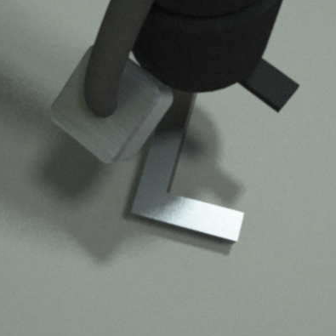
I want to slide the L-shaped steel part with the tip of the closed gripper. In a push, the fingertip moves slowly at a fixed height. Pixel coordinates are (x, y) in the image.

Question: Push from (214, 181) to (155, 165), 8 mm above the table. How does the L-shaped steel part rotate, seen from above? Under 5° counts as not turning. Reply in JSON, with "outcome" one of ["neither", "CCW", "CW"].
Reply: {"outcome": "neither"}
